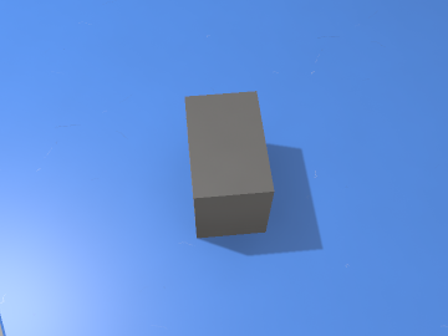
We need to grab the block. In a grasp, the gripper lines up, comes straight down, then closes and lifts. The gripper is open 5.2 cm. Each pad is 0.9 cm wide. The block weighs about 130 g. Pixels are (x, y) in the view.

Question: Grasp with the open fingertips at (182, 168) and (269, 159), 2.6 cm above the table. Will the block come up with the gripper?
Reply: Yes.
